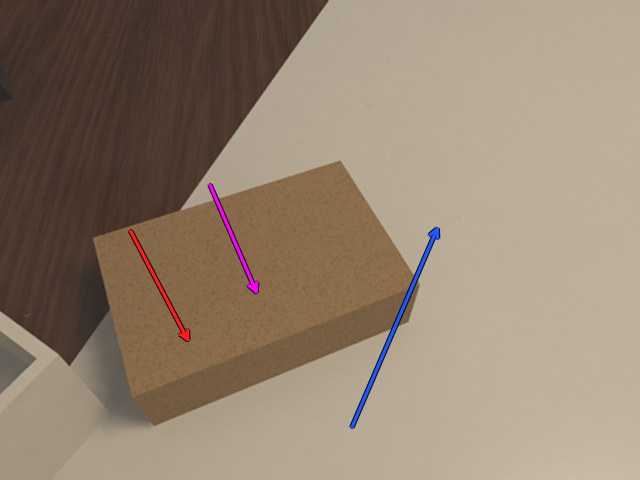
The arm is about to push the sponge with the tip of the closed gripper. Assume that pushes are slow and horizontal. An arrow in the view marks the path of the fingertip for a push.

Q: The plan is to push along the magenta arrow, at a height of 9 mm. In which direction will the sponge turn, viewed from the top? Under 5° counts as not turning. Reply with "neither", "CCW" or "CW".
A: neither
